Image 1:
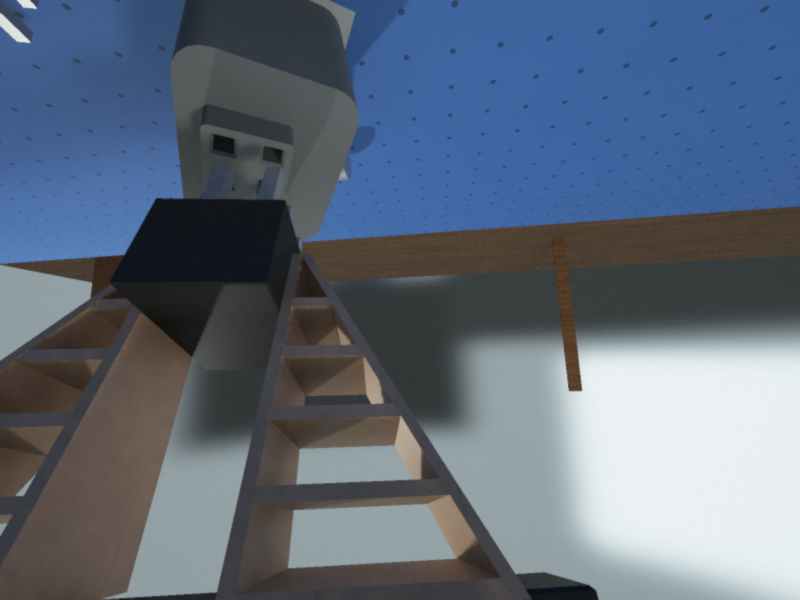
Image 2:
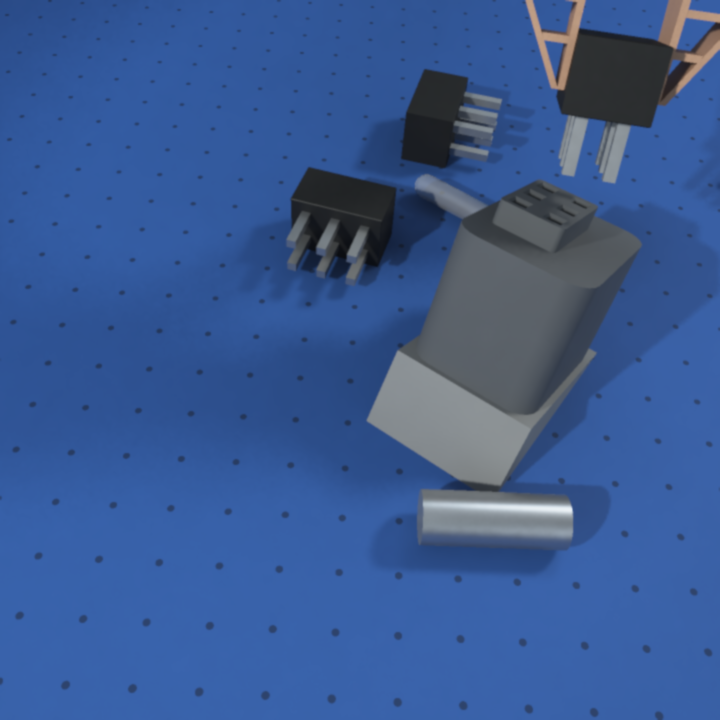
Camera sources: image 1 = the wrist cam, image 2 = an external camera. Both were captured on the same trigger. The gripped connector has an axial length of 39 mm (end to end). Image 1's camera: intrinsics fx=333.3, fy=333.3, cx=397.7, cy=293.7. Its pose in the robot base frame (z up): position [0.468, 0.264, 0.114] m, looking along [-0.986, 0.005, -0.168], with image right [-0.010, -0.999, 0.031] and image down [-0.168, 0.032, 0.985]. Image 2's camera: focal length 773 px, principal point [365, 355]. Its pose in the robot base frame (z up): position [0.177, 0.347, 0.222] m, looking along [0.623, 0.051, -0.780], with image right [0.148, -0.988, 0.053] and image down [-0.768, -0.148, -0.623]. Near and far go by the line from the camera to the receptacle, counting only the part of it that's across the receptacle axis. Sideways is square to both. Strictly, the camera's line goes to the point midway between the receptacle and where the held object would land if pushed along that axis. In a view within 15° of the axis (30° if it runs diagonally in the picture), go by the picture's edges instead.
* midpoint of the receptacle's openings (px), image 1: [245, 185]
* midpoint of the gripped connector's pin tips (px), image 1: [264, 210]
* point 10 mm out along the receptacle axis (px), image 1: [245, 210]
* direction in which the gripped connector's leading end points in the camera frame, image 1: [-0.04, -0.82, 0.57]
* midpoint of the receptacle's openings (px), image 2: [551, 202]
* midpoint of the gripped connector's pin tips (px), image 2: [585, 169]
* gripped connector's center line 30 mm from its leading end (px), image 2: [611, 67]
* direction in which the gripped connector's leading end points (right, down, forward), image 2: [-0.13, 0.88, 0.45]
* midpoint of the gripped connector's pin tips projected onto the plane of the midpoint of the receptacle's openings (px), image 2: [568, 206]
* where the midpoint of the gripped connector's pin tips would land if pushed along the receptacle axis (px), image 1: [264, 177]

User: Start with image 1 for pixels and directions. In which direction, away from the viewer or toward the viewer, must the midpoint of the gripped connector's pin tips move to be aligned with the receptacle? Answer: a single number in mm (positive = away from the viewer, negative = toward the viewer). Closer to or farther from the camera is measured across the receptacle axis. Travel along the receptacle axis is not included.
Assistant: 3.7

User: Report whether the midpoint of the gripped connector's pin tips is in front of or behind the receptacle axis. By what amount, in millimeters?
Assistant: in front, 3.7 mm

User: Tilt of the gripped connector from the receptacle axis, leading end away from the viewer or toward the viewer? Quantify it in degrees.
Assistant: away, 3°

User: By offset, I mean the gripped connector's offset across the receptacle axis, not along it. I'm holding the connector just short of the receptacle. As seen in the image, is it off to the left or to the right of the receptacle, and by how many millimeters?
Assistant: To the right, 4.9 mm

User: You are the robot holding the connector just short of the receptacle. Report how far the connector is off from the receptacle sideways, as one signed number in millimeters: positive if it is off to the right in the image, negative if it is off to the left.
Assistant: +4.9 mm

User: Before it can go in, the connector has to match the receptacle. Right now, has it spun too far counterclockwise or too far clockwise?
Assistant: counterclockwise

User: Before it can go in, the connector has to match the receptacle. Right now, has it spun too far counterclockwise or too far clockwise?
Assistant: counterclockwise

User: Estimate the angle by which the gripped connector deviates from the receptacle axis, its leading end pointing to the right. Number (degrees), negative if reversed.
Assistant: 10

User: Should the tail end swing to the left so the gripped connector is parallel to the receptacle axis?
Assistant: no
